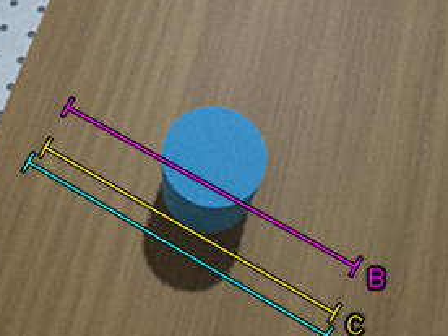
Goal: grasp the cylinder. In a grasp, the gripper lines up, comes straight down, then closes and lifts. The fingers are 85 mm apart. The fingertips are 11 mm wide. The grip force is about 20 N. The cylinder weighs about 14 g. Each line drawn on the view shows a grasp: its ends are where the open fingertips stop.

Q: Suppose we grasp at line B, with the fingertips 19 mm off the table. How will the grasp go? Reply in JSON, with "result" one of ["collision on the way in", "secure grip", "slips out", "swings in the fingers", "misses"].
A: {"result": "secure grip"}
